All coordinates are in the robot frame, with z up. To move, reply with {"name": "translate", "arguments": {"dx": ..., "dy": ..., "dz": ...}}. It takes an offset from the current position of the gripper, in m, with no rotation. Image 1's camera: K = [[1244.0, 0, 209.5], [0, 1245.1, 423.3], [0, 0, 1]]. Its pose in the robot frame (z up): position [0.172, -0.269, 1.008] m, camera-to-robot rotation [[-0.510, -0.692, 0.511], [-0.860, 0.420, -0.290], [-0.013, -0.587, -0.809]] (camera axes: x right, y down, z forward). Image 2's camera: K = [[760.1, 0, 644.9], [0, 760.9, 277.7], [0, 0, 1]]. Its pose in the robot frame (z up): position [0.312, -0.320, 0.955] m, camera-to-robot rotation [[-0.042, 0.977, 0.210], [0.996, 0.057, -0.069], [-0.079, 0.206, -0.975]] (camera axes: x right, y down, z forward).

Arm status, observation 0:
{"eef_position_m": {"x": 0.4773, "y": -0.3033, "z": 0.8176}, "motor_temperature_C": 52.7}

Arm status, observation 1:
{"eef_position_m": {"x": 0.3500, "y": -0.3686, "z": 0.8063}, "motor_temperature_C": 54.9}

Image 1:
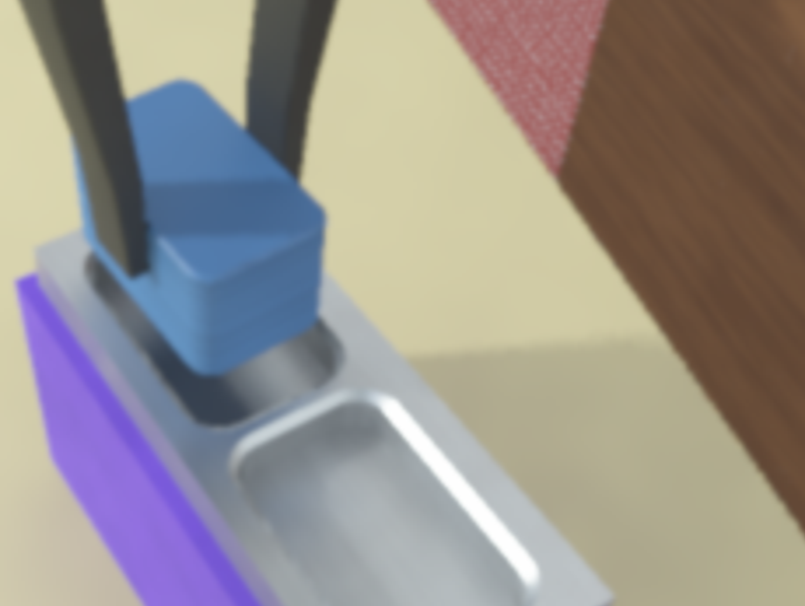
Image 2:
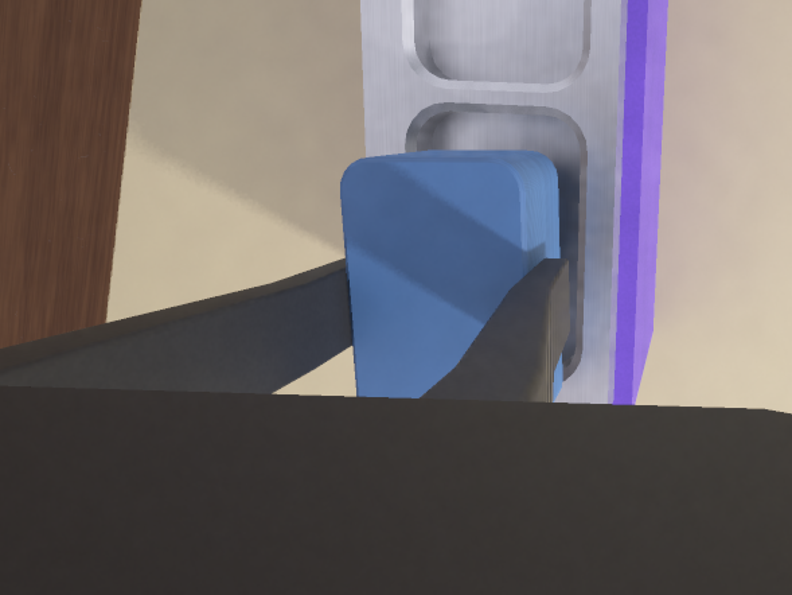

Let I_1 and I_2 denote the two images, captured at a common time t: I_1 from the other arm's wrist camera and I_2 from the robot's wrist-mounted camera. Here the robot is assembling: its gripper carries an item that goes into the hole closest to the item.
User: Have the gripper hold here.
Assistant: {"name": "translate", "arguments": {"dx": 0.0000, "dy": 0.0000, "dz": 0.0000}}
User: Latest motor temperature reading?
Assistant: 54.9 C
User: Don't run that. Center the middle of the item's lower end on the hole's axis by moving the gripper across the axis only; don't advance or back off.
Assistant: {"name": "translate", "arguments": {"dx": -0.0060, "dy": 0.0001, "dz": 0.0000}}
